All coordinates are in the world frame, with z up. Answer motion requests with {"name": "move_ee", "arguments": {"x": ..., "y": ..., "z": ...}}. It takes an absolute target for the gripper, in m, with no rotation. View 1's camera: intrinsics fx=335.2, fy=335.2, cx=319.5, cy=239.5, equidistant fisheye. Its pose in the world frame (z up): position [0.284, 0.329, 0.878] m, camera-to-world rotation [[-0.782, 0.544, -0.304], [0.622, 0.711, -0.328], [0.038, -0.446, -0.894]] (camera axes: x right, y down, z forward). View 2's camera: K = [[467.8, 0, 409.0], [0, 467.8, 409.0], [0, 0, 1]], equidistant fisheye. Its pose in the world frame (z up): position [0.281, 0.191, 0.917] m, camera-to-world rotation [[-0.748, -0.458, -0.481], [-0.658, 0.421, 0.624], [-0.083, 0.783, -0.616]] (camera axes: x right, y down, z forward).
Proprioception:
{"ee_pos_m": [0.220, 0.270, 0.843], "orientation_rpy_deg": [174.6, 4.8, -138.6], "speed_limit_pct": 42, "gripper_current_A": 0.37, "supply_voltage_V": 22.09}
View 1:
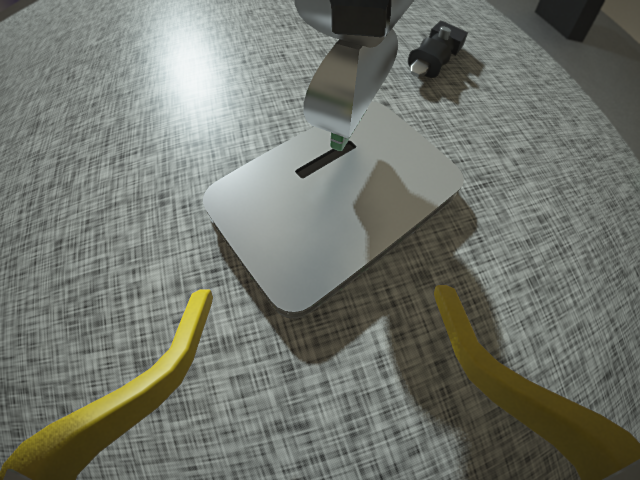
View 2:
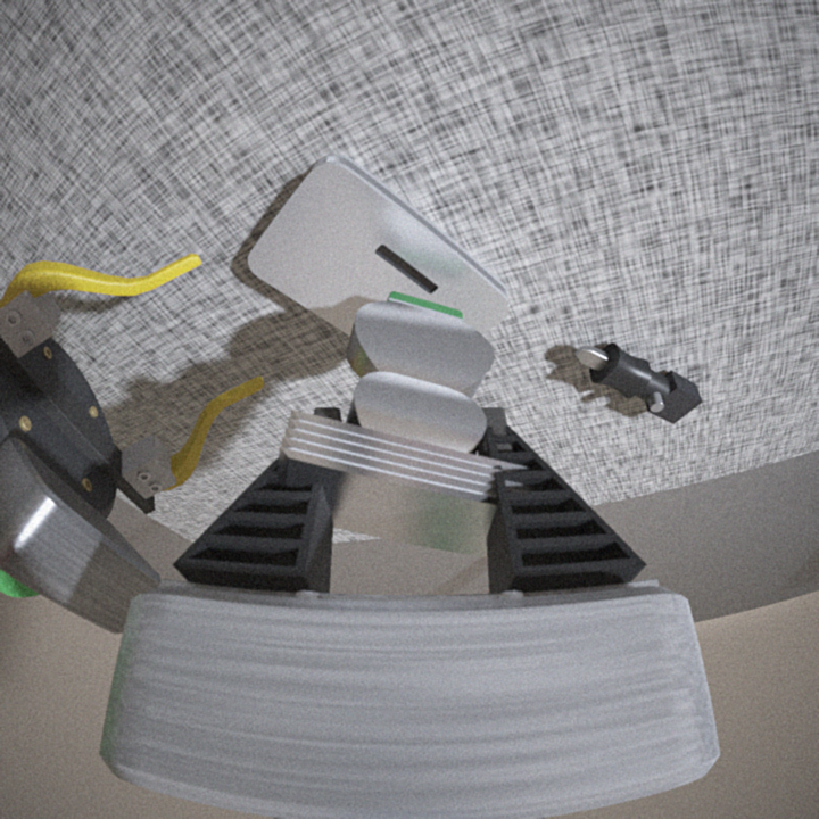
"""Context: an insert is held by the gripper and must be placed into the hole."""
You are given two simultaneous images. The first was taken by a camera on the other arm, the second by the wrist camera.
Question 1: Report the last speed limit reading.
42%
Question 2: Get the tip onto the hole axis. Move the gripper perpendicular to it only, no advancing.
{"name": "move_ee", "arguments": {"x": 0.230, "y": 0.270, "z": 0.843}}
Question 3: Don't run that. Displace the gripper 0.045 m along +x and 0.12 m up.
{"name": "move_ee", "arguments": {"x": 0.265, "y": 0.270, "z": 0.963}}
